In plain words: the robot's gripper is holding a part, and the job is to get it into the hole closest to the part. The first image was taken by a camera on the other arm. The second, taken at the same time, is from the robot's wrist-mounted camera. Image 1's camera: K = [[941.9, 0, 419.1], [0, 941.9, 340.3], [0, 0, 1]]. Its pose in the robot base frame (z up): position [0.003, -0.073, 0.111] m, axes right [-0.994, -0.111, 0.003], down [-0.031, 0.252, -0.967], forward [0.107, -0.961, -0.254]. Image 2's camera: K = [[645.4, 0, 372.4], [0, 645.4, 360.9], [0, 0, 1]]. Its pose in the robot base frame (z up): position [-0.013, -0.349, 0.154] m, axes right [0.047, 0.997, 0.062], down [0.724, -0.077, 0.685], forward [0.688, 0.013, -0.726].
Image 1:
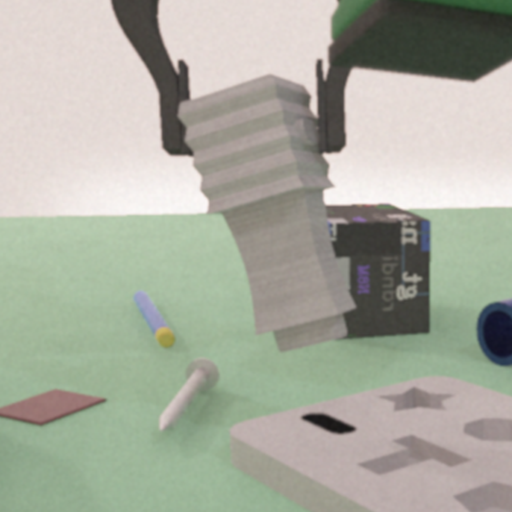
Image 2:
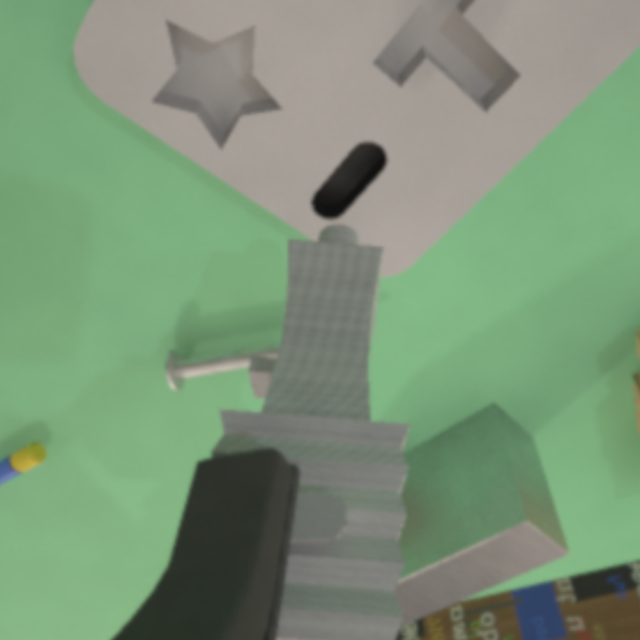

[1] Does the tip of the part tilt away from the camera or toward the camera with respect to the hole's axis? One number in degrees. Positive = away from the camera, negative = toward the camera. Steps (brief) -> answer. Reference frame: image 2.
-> Tip at (338, 258)
50 mm back along its center line: (314, 473)
If it were straight, that would be at (345, 431)
The difference has a component of 50.9 px away from the camera
At about 3.66 px/mm, that's 50.9 / 3.66 = 13.9 mm
Its tail end leans asin(13.9 / 50) = 16° that way, so its tip points toward the camera
=> -16
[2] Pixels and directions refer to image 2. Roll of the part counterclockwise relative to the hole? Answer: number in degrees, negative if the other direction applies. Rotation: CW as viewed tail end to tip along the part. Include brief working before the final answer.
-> Across its tip, its midline runs from (320, 256) to (357, 259)
Matched to the hole, that would run from (323, 249) to (353, 266)
So it's rolled about 38° counterclockwise
=> 38
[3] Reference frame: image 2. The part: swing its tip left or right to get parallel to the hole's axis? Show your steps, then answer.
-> Tip at (338, 258)
50 mm back along its center line: (314, 473)
If it were straight, that would be at (345, 431)
The difference has a component of 36.2 px left
At about 5.8 px/mm, that's 36.2 / 5.8 = 6.2 mm
Its tail end leans asin(6.2 / 50) = 7° that way, so its tip points right
=> left
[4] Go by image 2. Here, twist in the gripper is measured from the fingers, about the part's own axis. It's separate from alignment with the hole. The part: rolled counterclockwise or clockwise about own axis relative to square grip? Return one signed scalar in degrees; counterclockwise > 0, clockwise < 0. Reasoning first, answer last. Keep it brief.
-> Across its tip, its midline runs from (320, 256) to (357, 259)
Square in the fingers, that would run from (321, 261) to (356, 255)
So it's rolled about 21° clockwise
=> -21
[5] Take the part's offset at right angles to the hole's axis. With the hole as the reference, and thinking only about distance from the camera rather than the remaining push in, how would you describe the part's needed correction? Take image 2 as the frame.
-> Closer to the camera
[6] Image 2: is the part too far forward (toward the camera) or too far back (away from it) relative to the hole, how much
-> too far back, 5.1 mm
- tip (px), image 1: (313, 344)
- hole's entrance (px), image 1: (328, 423)
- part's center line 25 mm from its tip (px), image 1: (291, 266)
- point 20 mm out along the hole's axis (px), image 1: (326, 362)
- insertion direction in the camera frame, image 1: [0.00, 0.97, 0.25]
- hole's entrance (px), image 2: (348, 182)
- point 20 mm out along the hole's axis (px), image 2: (351, 226)
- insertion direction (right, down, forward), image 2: [-0.06, -0.69, 0.73]
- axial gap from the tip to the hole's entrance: 24.7 mm
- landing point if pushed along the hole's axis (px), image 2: (336, 201)
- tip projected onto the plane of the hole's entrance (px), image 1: (315, 418)
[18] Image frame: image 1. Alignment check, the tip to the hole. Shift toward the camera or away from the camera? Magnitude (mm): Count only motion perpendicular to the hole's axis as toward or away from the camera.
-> 4.4 mm toward
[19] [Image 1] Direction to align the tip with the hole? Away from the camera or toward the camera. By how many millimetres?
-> 4.4 mm toward
